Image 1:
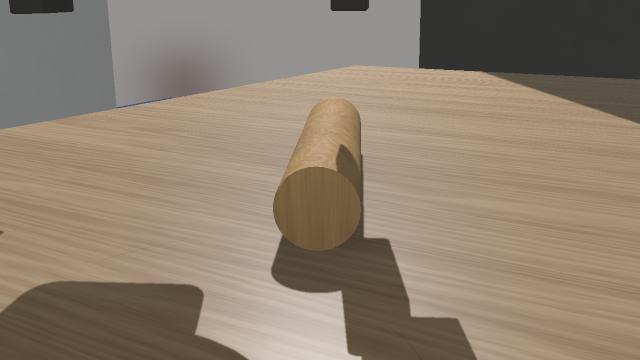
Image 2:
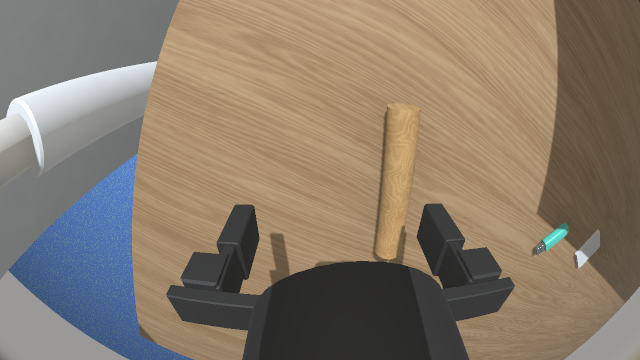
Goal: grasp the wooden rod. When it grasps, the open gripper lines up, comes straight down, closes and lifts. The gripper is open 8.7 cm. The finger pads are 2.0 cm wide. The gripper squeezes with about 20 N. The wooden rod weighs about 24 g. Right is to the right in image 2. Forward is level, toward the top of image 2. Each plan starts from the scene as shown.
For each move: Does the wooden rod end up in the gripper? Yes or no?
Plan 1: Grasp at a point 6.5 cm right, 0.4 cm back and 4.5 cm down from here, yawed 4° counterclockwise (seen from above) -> Yes
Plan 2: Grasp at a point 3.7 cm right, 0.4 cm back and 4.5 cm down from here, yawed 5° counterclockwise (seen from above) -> Yes
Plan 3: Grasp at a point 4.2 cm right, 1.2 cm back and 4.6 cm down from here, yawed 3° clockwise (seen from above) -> Yes
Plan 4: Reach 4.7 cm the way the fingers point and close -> No
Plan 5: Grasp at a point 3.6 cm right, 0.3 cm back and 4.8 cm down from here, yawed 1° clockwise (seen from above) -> Yes
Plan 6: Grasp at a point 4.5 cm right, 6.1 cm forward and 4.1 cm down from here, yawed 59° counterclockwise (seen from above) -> No
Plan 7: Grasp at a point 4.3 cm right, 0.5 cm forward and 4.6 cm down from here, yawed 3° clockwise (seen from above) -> Yes
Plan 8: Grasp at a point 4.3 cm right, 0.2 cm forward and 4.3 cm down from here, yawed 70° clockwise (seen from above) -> No
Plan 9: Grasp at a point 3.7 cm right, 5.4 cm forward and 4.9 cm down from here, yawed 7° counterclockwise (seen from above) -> Yes
